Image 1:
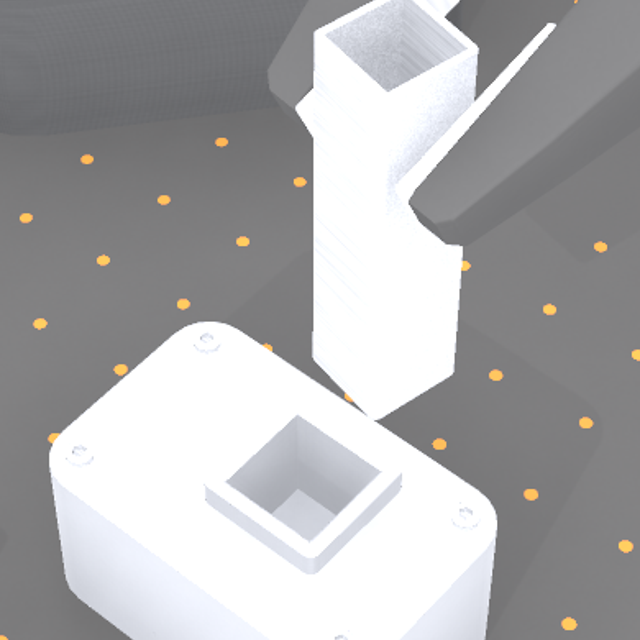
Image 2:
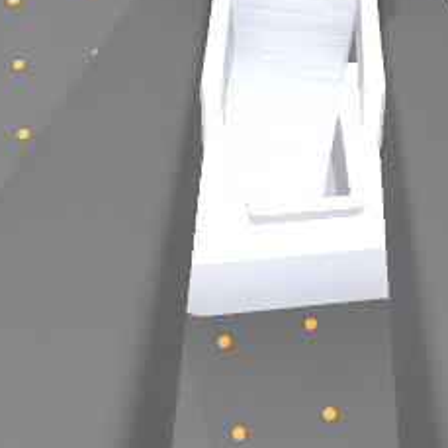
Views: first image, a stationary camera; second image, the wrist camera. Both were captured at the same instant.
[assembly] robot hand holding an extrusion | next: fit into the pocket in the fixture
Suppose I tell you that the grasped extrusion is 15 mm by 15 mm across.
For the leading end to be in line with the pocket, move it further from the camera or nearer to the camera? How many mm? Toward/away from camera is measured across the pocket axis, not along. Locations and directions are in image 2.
further, 11.7 mm
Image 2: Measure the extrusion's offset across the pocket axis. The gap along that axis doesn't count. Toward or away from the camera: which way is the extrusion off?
Toward the camera
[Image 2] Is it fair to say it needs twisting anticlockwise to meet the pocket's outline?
Yes
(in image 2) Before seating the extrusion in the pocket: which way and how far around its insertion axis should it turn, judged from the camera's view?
counterclockwise 12.6°
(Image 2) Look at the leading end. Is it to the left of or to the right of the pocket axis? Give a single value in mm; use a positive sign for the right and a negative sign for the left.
-3.7
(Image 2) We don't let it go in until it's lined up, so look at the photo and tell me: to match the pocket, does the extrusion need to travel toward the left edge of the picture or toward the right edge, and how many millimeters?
Toward the right edge, 3.7 mm
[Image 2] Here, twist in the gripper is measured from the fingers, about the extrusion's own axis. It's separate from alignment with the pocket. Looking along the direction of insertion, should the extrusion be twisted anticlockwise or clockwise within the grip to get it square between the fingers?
anticlockwise
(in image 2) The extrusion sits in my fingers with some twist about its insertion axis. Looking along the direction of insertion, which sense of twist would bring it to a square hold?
Counterclockwise
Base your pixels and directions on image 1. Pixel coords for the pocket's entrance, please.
x=303, y=474
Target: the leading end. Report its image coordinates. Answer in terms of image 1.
x=383, y=363
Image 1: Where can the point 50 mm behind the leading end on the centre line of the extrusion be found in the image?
x=392, y=118
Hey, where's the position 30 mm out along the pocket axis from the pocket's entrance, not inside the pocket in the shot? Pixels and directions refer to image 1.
x=303, y=348
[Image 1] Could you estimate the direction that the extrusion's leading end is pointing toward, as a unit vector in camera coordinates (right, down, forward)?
[0.00, 0.66, 0.75]
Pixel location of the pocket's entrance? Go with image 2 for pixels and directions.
x=302, y=157
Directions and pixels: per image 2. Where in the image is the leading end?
x=280, y=164
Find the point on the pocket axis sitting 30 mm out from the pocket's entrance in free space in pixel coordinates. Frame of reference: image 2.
x=312, y=80
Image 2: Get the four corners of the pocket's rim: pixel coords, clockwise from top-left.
x=255, y=121, x=340, y=115, x=350, y=193, x=262, y=201
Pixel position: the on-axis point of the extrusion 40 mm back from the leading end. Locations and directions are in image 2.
x=292, y=41
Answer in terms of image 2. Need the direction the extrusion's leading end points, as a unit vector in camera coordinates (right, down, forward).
[-0.10, 0.54, 0.83]
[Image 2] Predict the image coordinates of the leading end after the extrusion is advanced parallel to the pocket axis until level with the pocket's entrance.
x=276, y=213
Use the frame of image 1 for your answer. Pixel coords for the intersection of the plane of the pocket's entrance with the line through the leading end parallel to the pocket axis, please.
x=379, y=451
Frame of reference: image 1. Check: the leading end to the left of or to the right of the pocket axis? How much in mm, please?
right, 11.3 mm
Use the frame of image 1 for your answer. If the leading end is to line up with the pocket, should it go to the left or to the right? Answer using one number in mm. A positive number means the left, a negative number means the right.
11.3
